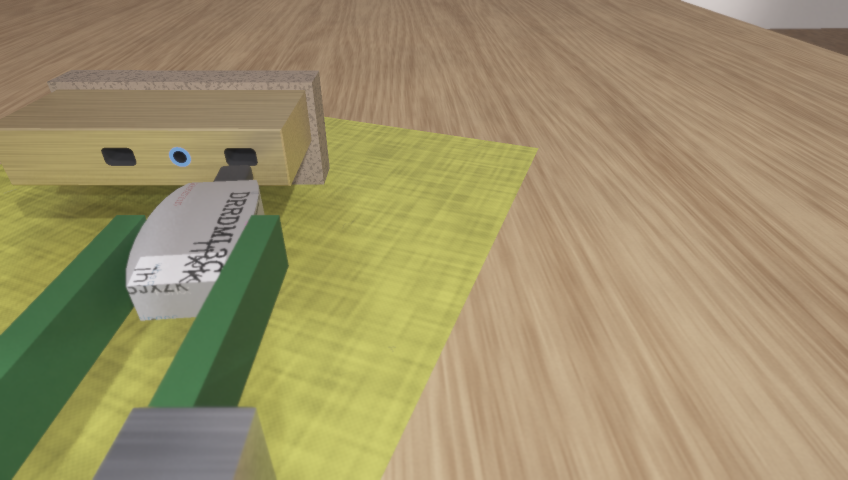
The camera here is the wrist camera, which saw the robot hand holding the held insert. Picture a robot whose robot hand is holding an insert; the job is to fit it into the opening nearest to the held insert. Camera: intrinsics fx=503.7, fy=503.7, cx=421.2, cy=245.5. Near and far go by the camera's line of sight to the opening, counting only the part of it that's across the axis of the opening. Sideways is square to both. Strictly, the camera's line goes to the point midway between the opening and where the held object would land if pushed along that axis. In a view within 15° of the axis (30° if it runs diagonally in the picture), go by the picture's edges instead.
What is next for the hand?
Swing the insert's back end 4.3° left and 3.6° farther from the camera, pivoting on its tip. Shift the insert 1.7 mm left. Then push it straight in.
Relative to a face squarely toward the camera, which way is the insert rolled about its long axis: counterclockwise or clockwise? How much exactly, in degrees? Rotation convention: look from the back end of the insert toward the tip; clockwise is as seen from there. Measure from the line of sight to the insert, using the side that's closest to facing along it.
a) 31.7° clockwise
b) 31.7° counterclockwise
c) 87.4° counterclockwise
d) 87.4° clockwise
b
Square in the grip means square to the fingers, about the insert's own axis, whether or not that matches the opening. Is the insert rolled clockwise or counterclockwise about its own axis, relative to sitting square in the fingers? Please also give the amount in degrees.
0.0°
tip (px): (237, 173)
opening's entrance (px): (240, 157)
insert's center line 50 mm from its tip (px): (191, 272)
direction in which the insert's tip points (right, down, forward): [-0.10, -0.56, 0.82]
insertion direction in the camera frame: [0.00, -0.57, 0.82]
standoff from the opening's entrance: 8.7 mm
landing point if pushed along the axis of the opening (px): (245, 160)
